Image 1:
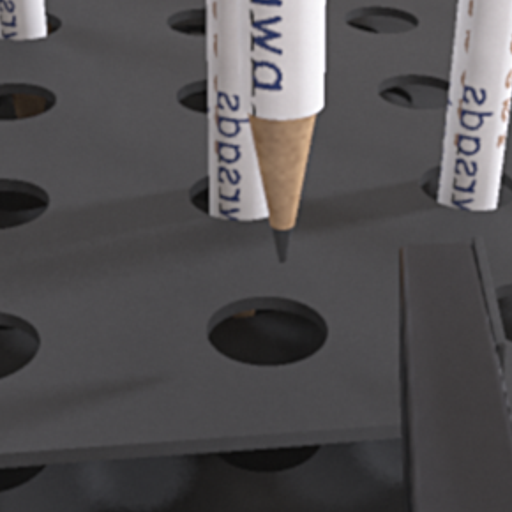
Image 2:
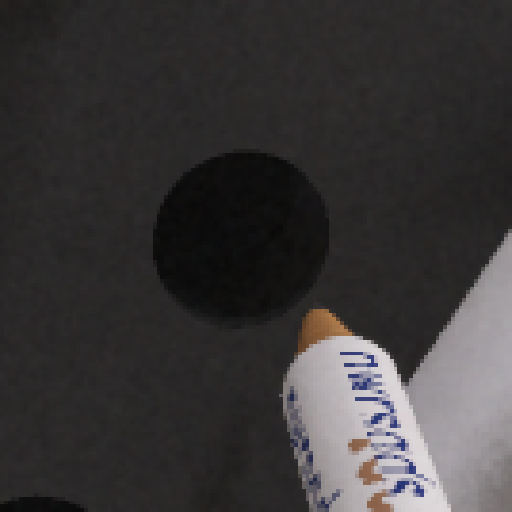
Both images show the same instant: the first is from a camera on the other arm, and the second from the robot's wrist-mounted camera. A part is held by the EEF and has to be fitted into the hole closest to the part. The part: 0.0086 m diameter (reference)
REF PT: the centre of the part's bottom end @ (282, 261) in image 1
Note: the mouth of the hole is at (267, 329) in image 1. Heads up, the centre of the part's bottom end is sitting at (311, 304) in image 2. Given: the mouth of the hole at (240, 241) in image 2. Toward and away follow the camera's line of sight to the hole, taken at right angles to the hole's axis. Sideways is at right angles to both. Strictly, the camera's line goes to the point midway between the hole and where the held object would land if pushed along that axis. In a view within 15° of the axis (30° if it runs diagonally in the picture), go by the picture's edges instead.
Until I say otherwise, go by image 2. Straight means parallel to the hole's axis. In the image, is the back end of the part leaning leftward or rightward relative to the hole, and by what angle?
Leftward, 2°
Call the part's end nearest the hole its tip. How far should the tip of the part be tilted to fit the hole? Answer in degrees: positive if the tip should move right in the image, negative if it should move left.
-2°
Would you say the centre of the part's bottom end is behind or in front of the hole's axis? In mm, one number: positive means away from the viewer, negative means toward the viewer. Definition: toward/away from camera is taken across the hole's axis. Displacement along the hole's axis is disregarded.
2.7
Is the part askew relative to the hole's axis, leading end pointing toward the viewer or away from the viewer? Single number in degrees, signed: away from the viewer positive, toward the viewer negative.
1
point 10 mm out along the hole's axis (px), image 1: (268, 258)
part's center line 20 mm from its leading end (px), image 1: (281, 91)
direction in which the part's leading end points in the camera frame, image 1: [-0.03, 0.85, 0.53]
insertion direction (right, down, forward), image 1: [-0.05, 0.83, 0.55]
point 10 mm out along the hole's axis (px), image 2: (257, 282)
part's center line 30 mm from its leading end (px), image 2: (361, 455)
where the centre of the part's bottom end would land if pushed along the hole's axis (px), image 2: (289, 253)
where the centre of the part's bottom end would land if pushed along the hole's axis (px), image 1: (280, 349)
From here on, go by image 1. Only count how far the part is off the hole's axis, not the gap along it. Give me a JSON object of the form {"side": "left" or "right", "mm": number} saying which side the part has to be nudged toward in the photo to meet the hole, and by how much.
{"side": "left", "mm": 1.6}
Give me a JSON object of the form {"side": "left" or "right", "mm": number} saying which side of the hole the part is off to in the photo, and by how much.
{"side": "right", "mm": 1.6}
